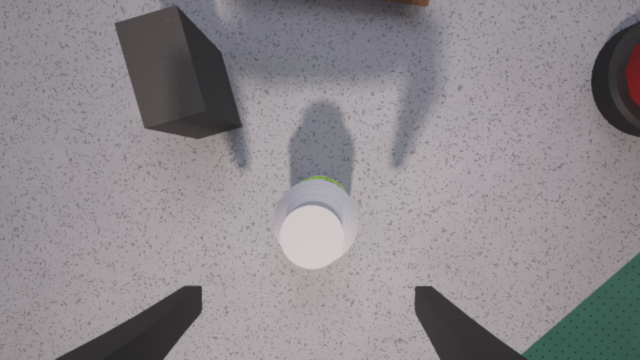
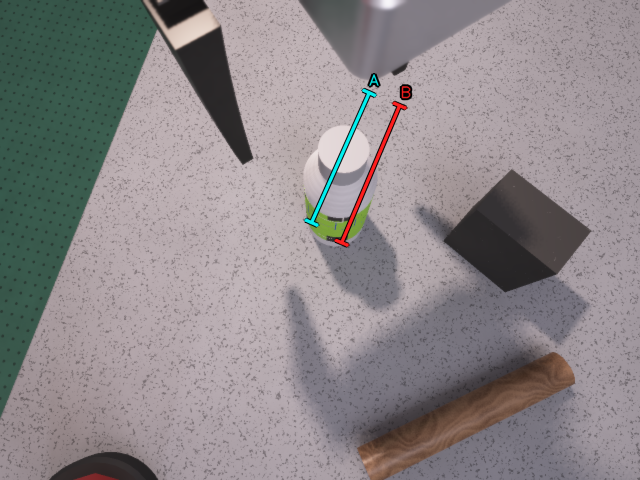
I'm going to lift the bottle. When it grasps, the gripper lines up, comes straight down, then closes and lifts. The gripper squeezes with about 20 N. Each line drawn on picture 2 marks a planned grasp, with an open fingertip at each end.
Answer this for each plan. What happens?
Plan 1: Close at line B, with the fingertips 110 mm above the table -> It slips out as the fingers close.
